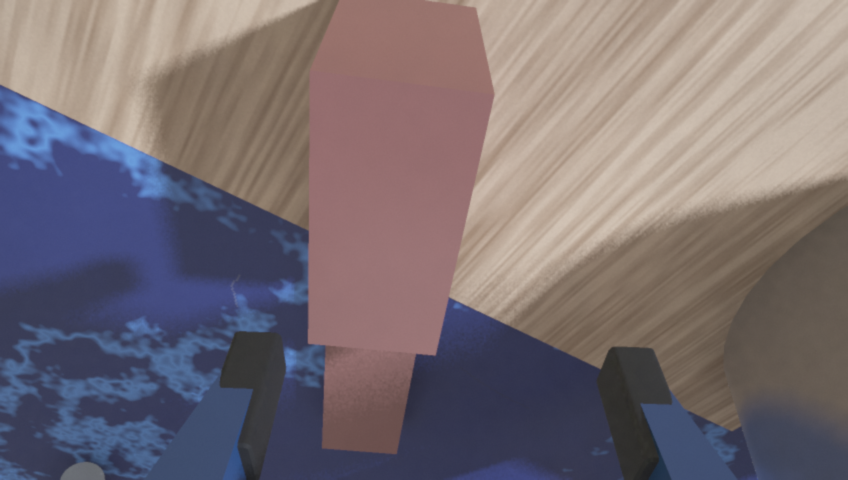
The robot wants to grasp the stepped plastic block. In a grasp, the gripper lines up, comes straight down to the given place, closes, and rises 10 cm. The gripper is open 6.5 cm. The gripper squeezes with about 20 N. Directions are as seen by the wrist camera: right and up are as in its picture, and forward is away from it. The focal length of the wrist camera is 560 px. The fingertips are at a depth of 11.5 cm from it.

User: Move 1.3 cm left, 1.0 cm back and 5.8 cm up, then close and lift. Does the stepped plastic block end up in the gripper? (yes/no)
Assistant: yes

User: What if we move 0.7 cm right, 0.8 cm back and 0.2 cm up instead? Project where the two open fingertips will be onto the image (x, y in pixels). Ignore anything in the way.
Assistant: (311, 350) and (652, 364)

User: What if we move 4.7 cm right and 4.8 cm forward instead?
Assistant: (487, 318) and (708, 327)

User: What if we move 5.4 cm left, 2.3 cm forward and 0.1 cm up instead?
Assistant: (85, 328) and (352, 339)

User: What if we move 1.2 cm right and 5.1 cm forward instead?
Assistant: (367, 316) and (585, 325)

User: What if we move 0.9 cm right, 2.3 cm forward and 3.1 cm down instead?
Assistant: (344, 460) and (607, 469)

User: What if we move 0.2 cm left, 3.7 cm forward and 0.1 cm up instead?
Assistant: (309, 320) and (549, 330)

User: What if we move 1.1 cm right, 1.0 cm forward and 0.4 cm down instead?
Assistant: (345, 362) and (636, 373)
